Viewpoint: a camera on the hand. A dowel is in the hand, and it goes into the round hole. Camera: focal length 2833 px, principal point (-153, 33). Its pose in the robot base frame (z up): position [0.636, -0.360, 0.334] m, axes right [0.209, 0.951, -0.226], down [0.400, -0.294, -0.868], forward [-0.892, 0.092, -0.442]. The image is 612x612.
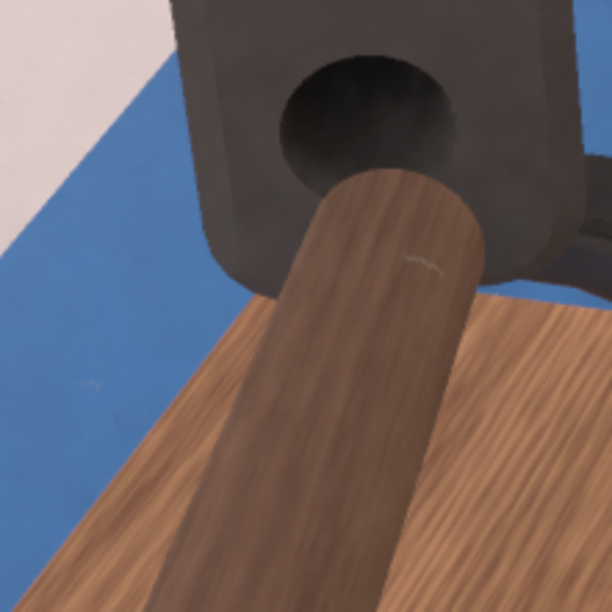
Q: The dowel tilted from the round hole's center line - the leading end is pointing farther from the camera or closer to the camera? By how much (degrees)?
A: Farther, 5°

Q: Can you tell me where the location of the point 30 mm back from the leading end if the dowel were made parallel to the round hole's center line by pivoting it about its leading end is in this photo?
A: (436, 548)

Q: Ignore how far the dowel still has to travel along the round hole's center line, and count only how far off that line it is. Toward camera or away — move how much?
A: 2 mm toward the camera.

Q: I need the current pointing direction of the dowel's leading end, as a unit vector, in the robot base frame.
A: [-0.85, 0.52, -0.11]

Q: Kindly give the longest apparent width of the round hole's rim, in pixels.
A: 177 px

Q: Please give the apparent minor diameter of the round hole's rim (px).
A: 151 px

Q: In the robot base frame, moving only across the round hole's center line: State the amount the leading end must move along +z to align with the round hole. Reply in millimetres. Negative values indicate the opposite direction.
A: +2

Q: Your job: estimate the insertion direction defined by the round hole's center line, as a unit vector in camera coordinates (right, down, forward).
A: [0.11, -0.46, 0.88]

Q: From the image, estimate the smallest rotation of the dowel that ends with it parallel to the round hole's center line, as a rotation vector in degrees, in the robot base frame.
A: [2, 5, 13]

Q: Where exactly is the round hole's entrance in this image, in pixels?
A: (367, 132)

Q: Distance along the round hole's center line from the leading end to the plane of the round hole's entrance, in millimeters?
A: 10 mm

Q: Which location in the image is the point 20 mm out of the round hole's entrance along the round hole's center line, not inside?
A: (386, 303)

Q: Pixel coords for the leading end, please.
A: (398, 241)

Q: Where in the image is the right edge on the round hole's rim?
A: (456, 122)

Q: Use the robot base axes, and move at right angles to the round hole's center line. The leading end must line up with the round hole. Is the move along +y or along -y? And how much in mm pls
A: -y, 1 mm

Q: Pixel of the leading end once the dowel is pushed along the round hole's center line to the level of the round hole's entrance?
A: (389, 160)

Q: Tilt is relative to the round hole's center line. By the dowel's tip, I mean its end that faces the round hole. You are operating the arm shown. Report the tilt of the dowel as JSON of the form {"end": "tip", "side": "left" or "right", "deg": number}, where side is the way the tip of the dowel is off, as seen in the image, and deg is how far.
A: {"end": "tip", "side": "right", "deg": 13}

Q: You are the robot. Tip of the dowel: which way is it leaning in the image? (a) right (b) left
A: a

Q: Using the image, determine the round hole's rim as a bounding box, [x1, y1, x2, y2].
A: [279, 54, 456, 207]

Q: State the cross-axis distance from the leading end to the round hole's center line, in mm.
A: 2 mm
